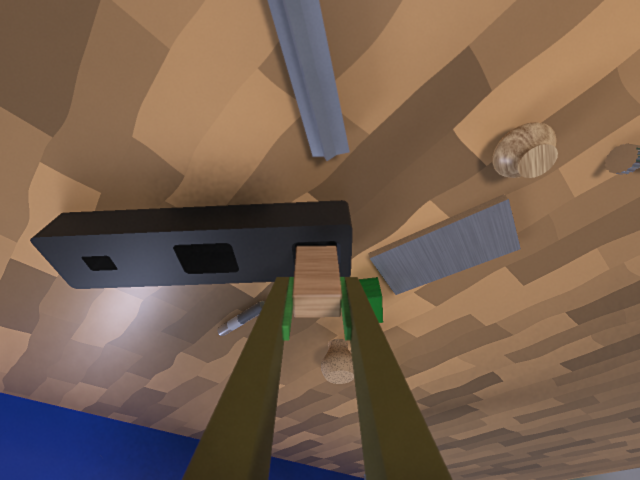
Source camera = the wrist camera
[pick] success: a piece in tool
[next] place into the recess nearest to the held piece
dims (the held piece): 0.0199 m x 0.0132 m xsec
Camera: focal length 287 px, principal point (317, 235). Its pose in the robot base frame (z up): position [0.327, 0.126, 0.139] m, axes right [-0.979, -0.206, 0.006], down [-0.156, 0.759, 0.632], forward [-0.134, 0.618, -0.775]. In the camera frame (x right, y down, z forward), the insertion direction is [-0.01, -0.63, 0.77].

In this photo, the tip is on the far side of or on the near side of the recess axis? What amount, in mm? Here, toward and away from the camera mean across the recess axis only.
Near side, 7.2 mm
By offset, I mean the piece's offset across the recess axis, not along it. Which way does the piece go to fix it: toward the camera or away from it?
Away from the camera, 7.2 mm.
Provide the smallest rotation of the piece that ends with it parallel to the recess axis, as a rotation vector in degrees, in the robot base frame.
[-7, -1, 0]
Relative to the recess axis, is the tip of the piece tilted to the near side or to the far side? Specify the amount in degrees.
Far side, 7°
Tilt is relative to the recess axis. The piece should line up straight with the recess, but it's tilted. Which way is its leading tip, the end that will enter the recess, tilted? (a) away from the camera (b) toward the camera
a
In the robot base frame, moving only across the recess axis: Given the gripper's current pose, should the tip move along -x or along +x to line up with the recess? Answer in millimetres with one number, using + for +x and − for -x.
-1.6
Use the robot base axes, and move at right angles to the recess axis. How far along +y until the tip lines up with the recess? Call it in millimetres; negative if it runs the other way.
7.0
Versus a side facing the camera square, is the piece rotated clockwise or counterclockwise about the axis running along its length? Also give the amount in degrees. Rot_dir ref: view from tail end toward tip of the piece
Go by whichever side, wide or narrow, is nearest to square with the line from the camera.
Clockwise, 1°
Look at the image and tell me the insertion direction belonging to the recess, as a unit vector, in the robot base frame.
[0.00, 0.00, -1.00]
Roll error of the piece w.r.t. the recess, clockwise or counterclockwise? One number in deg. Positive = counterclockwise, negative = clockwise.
-3
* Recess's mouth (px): (316, 254)
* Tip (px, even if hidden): (316, 256)
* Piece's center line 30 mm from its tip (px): (317, 298)
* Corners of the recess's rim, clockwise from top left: (294, 244), (337, 242), (337, 264), (297, 266)
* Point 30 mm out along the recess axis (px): (316, 298)
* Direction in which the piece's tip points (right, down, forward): [-0.01, -0.54, 0.84]
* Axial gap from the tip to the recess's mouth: 8.5 mm
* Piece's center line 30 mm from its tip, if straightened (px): (316, 303)
